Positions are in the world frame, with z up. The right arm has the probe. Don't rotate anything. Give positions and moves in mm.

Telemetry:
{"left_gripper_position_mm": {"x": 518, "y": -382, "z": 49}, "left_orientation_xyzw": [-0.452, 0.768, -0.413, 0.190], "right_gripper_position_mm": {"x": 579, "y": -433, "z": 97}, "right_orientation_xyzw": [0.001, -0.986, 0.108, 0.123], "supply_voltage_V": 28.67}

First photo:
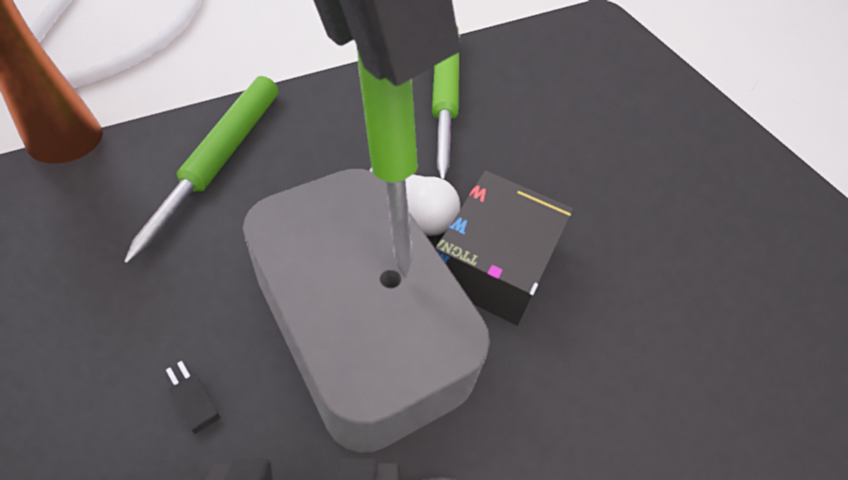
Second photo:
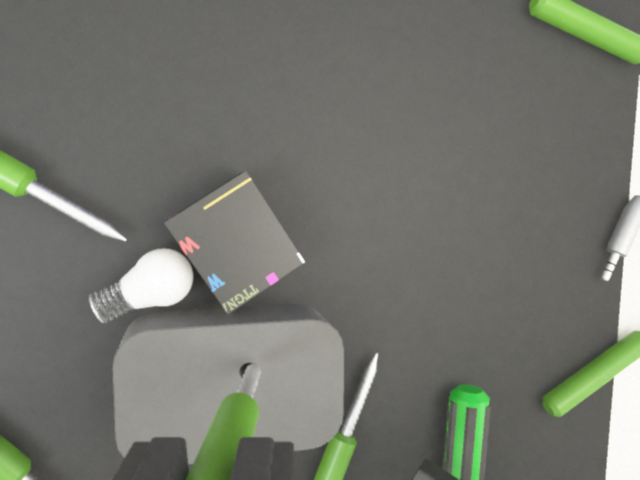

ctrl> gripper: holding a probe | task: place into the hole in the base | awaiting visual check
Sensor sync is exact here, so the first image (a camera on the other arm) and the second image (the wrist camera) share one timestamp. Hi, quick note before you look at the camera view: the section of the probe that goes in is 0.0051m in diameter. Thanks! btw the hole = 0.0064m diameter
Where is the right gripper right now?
{"x": 579, "y": -433, "z": 97}

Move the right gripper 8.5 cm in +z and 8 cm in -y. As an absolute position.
{"x": 579, "y": -513, "z": 182}
